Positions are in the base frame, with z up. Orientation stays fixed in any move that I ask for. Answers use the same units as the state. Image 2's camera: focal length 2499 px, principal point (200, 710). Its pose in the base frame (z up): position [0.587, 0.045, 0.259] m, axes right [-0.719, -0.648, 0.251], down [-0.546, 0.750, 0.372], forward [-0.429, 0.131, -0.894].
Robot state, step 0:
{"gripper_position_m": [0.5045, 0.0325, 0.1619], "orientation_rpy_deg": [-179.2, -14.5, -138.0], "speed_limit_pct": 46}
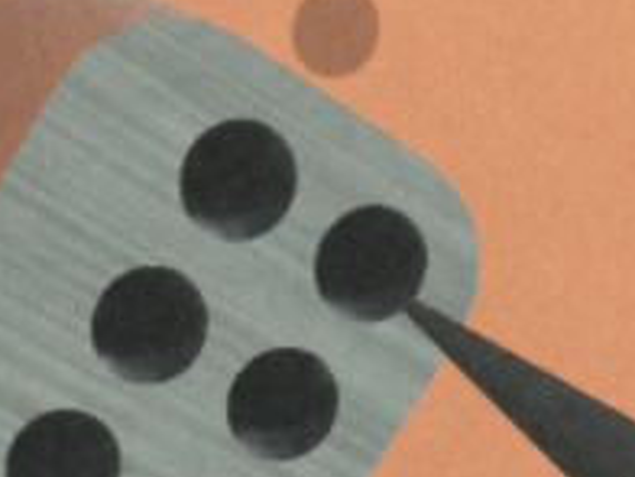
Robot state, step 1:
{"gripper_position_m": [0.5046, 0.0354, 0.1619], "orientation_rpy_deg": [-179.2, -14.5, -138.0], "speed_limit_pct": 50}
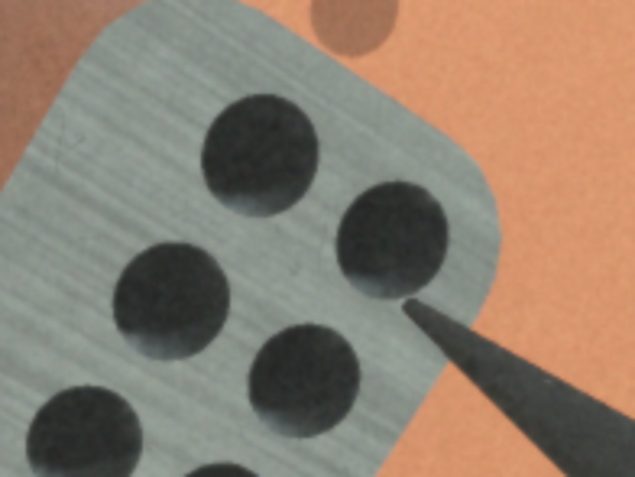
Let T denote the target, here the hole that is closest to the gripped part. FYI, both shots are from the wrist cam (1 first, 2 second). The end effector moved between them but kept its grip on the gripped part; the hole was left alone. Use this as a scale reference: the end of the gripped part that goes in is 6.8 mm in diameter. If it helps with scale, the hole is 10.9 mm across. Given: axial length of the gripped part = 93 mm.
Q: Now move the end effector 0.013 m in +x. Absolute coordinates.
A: [0.5176, 0.0354, 0.1619]
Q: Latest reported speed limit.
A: 50%
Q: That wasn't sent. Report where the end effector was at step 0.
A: [0.5045, 0.0325, 0.1619]
